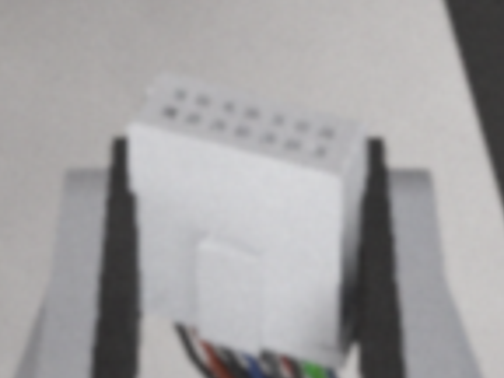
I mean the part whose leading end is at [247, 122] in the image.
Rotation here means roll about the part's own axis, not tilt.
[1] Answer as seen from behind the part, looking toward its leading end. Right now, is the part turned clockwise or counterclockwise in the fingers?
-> counterclockwise

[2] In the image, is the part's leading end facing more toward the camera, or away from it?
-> toward
